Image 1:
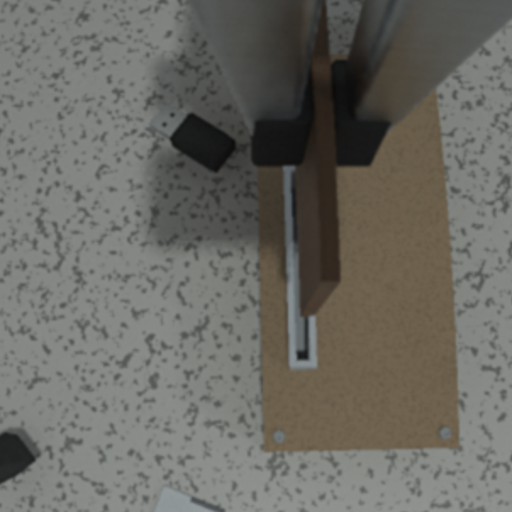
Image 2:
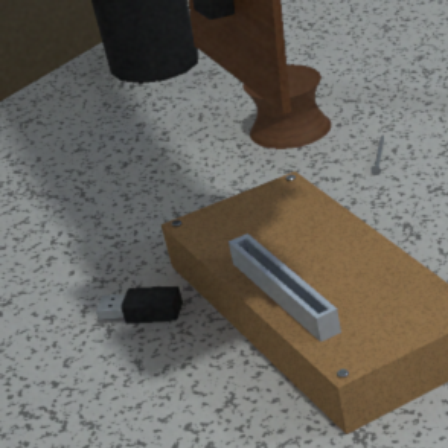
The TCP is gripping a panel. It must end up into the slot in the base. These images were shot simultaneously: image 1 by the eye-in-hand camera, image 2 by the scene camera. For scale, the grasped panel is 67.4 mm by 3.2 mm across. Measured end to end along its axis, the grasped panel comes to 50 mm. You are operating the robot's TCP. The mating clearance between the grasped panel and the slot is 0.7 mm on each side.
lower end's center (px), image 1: (302, 175)
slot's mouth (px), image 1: (300, 262)
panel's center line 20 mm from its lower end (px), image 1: (308, 147)
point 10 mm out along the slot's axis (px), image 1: (300, 255)
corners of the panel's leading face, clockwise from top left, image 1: (290, 49), (303, 49), (313, 316), (299, 316)
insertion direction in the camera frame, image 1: [0.06, 0.00, 1.00]
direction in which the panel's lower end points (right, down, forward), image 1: [0.00, -0.05, 1.00]
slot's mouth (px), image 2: (280, 273)
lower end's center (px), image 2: (240, 77)
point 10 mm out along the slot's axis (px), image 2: (276, 253)
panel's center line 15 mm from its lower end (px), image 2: (236, 38)
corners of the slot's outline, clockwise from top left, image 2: (235, 241), (245, 237), (328, 308), (318, 313)
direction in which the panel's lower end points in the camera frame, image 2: [-0.02, 0.78, 0.63]
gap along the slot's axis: 86.0 mm
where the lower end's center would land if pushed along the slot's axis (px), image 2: (280, 273)
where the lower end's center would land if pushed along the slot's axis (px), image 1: (300, 261)
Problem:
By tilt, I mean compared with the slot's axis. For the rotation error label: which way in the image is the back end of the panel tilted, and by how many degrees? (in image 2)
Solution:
Right, 4.5°
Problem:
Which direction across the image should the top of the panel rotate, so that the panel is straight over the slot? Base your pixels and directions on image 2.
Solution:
Left
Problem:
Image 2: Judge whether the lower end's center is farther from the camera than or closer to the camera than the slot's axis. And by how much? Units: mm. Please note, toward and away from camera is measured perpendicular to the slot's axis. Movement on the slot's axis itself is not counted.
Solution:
0.2 mm farther
